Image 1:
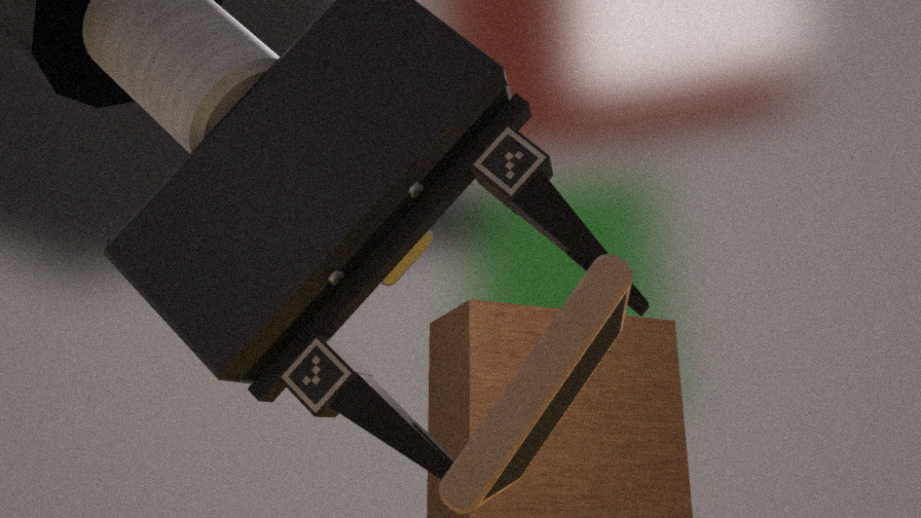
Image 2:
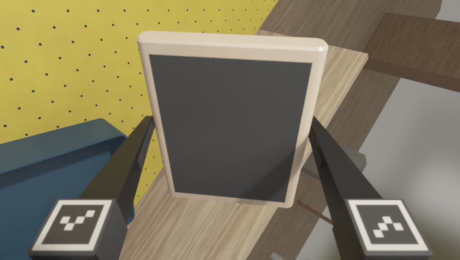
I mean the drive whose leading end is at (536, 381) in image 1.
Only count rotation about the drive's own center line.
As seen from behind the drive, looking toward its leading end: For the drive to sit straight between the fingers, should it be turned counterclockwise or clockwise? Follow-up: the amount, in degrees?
Counterclockwise, 7°
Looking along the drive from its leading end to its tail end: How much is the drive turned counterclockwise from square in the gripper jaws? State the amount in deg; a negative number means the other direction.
7
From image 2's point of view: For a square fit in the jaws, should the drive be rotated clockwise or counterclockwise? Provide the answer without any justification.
Counterclockwise
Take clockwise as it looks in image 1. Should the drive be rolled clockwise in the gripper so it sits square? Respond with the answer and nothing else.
Yes
